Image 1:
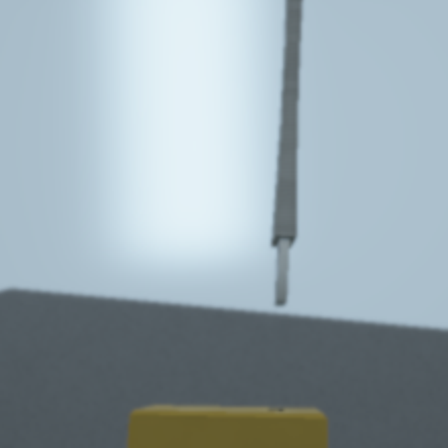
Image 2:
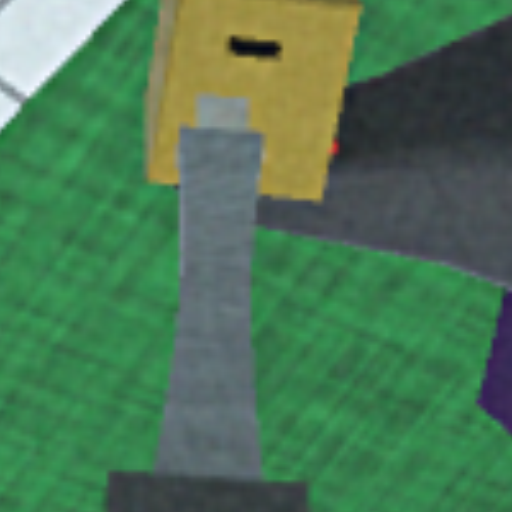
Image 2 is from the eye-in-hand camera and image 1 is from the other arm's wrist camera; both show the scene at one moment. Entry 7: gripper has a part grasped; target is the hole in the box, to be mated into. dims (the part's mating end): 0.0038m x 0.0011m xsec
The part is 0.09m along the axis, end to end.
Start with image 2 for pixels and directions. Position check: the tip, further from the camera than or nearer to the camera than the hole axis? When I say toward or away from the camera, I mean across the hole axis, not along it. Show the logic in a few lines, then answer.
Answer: Image 2: tip at (222, 102), hole at (254, 48)
Image 1: tip at (280, 304), hole at (275, 410)
Let g be the gap along the axis, d the offset away from image 2's camera, and s the offset to the right in image 2
s ≈ -2.9 mm
In image 2 it looks 3.9 mm out along the axis: 0.44 g + 0.9 d + 0.02 s = 3.9
In image 1 it looks 11.2 mm out along the axis: 1.0 g - 0.01 d - 0.03 s = 11.2
Solving: g = 11.1 mm, d = -1.0 mm
Final answer: Nearer
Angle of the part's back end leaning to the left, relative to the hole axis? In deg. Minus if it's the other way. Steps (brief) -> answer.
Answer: Tip at (222, 102)
30 mm back along its center line: (214, 304)
If it were straight, that would be at (239, 317)
The difference has a component of 23.9 px to the left
At about 15.59 px/mm, that's 23.9 / 15.59 = 1.5 mm
Its back end leans asin(1.5 / 30) = 3° that way, so its tip points to the right
Final answer: 3
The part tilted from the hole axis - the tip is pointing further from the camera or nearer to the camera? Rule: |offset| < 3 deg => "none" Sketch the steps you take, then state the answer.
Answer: Tip at (222, 102)
30 mm back along its center line: (214, 304)
If it were straight, that would be at (239, 317)
The difference has a component of 15.2 px nearer to the camera
At about 13.11 px/mm, that's 15.2 / 13.11 = 1.2 mm
Its back end leans asin(1.2 / 30) = 2° that way, so its tip points further from the camera
Final answer: none
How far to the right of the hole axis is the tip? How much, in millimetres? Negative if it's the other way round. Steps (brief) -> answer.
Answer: Tip at (222, 102), hole at (254, 48)
Gap along the axis ≈ 11.1 mm
Pushed straight in, it lands at (217, 40)
Its miss has a component of 35.5 px to the left
Scale that way ≈ 12.16 px/mm
Offset = 35.5 / 12.16 = 2.9 mm
Final answer: -2.9
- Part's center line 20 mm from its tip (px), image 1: (288, 135)
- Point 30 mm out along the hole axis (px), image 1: (281, 133)
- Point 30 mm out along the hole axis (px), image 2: (275, 237)
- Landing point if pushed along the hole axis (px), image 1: (278, 409)
